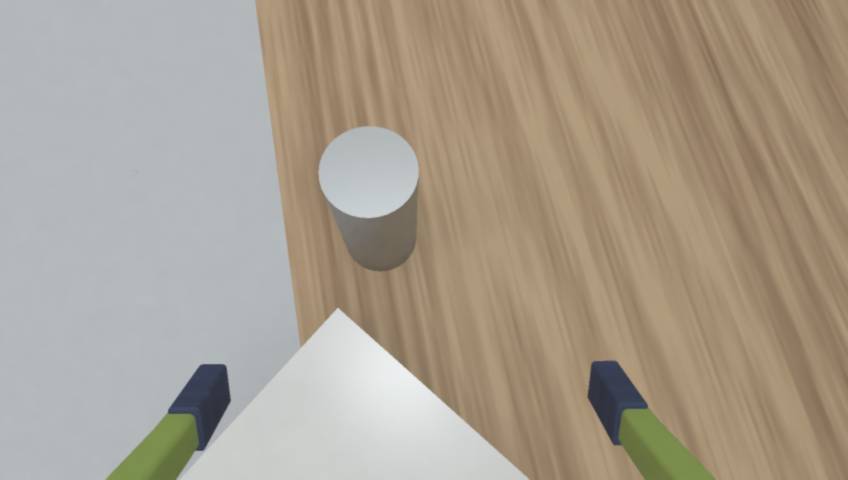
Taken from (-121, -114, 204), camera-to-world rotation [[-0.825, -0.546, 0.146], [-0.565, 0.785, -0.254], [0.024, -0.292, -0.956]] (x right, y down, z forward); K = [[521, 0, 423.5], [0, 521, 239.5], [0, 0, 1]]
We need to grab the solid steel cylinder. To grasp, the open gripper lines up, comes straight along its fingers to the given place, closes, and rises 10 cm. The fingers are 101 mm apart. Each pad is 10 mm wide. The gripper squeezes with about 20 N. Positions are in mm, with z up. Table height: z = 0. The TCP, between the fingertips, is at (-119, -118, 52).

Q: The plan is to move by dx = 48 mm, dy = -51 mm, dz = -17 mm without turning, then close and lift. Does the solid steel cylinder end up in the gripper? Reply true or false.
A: true
